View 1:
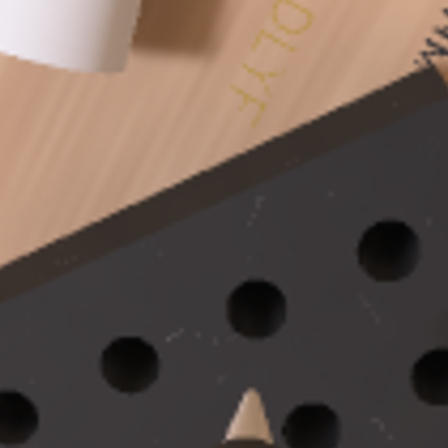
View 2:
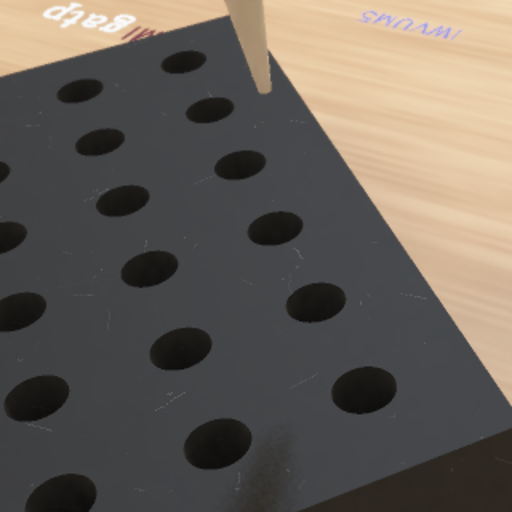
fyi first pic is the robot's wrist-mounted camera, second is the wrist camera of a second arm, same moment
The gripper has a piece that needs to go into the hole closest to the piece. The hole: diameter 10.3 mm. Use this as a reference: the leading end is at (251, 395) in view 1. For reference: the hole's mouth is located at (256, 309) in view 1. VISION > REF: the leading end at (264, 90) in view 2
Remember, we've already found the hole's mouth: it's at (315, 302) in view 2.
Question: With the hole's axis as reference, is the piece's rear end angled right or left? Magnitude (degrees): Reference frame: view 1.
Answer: 0.0°
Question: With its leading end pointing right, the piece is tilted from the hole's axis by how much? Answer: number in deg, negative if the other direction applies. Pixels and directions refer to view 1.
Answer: 0.0
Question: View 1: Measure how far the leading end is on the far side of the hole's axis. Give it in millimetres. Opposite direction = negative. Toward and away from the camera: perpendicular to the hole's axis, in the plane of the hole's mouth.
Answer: 0.2
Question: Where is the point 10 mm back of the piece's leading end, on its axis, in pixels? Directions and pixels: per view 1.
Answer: (250, 421)
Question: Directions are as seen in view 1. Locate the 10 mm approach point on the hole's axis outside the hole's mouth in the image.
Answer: (255, 328)
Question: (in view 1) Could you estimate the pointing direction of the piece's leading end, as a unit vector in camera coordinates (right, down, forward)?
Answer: [0.07, -0.45, 0.89]
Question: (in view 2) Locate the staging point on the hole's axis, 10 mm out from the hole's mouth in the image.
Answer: (305, 255)
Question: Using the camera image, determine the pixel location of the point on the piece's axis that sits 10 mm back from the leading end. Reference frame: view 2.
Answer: (249, 25)
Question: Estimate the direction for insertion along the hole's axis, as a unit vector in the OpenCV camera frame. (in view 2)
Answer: [0.07, 0.71, 0.70]
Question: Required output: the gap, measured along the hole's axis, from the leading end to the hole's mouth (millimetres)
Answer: 40.3
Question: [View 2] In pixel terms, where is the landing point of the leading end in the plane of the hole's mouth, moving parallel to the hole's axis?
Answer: (314, 303)
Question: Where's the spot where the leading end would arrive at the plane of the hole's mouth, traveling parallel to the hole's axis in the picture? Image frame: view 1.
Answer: (257, 311)
